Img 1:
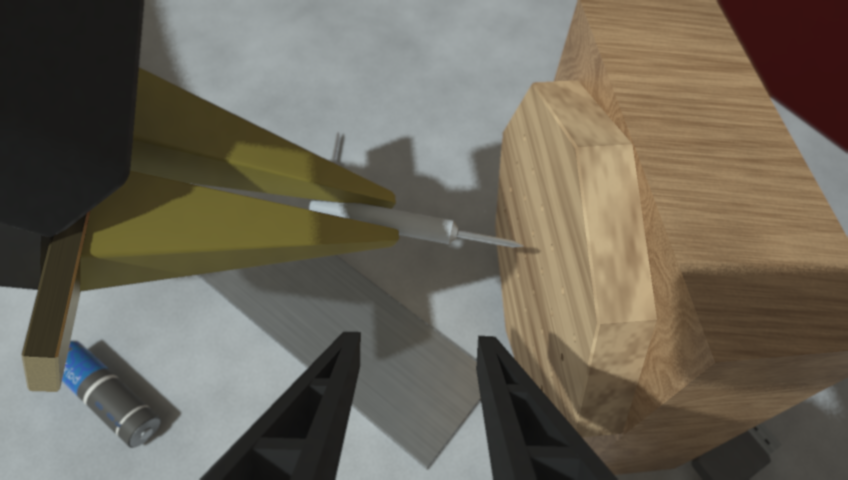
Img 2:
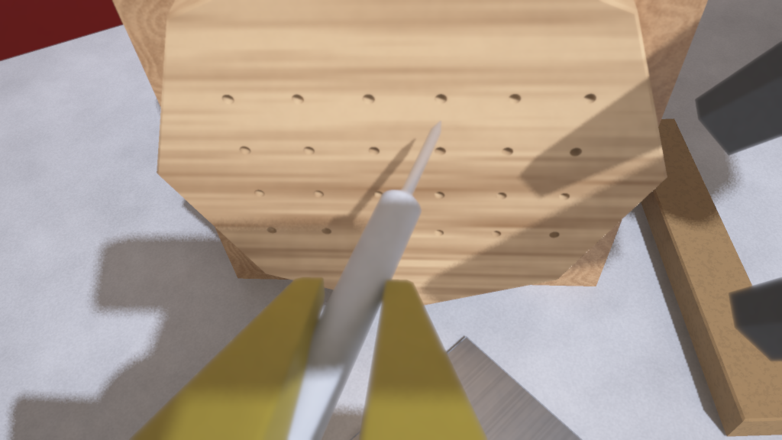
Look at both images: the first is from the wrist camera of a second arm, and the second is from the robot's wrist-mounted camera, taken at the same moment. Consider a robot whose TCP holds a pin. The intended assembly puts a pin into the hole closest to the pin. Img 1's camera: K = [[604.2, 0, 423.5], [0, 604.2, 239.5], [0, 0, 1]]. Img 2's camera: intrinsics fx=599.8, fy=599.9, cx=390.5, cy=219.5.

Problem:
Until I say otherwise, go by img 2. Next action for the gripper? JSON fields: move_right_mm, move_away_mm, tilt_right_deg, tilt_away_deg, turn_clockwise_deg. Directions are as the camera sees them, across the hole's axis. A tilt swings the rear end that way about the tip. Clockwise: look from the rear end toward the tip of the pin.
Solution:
{"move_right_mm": 0.0, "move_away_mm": 2.3, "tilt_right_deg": 17, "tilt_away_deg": 0, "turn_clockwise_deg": 0}
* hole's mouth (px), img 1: [552, 247]
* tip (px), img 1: [523, 245]
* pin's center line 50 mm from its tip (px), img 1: [358, 215]
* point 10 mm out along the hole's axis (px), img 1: [519, 250]
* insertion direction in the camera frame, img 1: [0.99, -0.07, 0.09]
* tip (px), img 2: [440, 121]
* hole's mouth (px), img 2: [440, 99]
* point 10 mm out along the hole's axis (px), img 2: [440, 133]
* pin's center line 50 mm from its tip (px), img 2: [331, 352]
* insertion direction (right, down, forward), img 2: [0.06, -0.78, 0.63]
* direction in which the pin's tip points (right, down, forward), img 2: [0.35, -0.74, 0.58]
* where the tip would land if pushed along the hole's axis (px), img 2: [440, 89]
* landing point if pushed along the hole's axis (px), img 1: [553, 243]
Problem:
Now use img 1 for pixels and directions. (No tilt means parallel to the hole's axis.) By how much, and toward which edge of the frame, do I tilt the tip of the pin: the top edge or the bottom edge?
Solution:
15° toward the top edge
